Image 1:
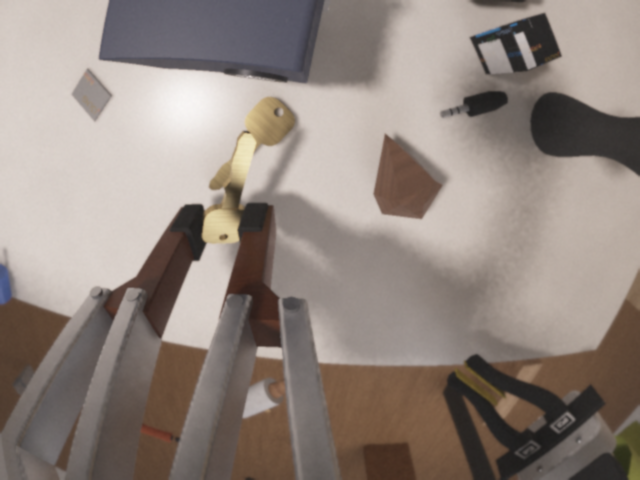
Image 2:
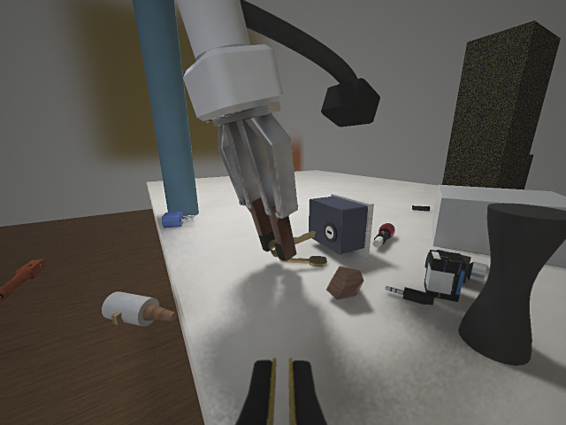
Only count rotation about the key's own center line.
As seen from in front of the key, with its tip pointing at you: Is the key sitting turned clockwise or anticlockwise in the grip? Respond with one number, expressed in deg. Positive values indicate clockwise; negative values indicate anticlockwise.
-26.7
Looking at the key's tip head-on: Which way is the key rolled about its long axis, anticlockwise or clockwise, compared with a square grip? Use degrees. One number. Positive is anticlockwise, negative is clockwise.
26.7
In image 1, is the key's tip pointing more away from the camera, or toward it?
toward
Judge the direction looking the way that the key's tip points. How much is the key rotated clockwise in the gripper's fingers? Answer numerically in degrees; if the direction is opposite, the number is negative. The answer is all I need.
26.7
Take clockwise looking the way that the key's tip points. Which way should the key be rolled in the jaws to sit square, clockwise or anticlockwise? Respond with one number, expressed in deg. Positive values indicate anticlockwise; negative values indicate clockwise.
26.7
